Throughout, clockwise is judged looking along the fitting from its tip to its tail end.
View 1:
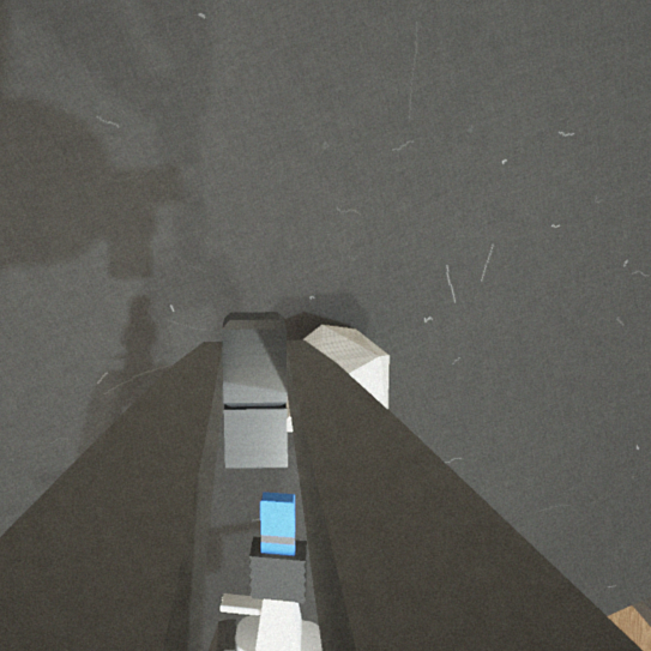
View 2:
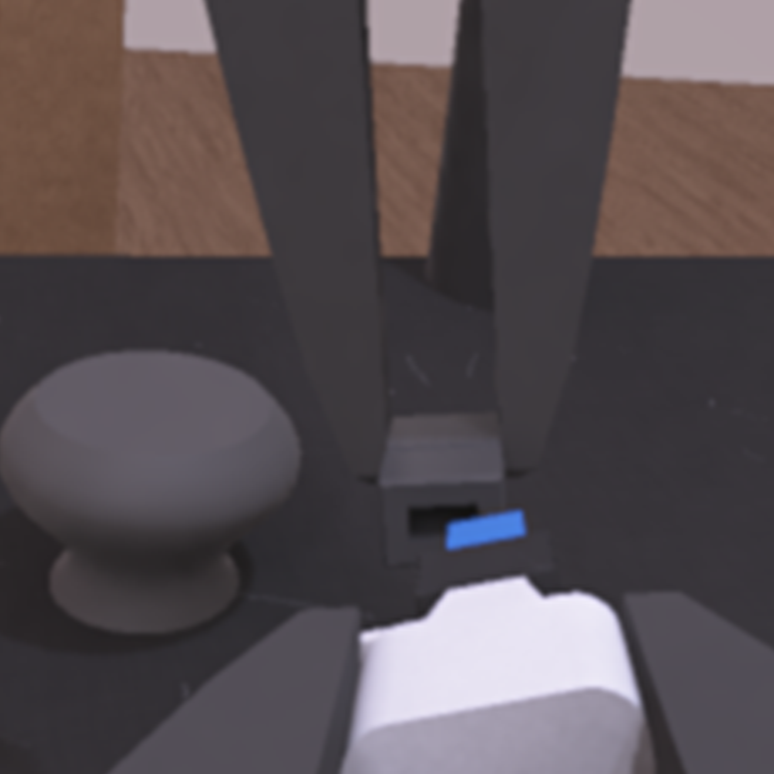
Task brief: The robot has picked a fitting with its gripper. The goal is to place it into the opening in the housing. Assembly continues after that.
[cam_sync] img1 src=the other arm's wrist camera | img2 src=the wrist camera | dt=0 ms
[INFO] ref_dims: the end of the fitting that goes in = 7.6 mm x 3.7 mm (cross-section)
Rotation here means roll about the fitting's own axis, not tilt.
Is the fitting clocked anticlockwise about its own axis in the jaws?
No
